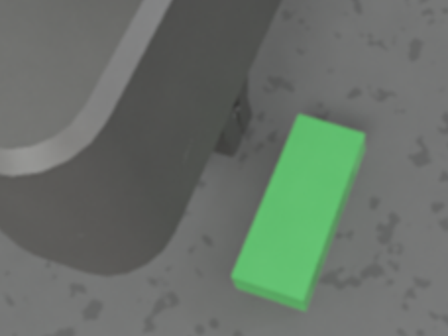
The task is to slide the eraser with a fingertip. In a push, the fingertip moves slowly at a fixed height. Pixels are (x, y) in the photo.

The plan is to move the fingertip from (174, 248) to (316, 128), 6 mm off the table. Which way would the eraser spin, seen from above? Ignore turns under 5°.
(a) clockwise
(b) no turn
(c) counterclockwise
a
